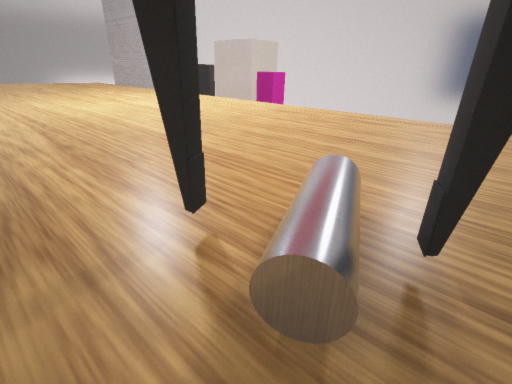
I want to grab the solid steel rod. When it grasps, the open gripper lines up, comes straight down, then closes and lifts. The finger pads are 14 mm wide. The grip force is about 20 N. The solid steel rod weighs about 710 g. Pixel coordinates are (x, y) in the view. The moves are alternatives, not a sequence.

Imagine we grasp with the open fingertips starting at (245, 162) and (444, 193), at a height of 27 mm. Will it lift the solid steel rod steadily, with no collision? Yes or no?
No

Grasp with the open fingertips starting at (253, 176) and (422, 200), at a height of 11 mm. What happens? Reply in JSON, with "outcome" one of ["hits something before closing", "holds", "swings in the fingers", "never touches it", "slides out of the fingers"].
{"outcome": "swings in the fingers"}

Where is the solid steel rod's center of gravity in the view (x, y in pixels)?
(322, 218)

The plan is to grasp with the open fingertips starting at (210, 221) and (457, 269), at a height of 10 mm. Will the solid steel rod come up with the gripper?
Yes.

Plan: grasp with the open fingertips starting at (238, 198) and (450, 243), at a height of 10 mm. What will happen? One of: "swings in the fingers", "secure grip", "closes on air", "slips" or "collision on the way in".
secure grip

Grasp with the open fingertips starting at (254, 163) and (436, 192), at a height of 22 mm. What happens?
It slips out of the fingers as they lift.

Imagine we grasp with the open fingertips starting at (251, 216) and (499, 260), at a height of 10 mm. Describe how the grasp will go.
It's held firmly, and lifts cleanly.

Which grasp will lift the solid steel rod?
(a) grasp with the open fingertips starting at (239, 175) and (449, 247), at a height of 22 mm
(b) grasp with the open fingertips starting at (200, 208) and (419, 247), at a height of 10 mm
(b)

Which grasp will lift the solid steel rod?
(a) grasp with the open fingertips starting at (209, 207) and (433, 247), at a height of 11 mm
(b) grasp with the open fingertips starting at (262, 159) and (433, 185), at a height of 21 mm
(a)

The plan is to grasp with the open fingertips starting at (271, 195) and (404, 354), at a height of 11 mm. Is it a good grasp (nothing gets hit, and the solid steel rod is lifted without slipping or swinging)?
No.

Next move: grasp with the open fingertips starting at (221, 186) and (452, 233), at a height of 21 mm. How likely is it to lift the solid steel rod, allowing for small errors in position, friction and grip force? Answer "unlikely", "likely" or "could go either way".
could go either way
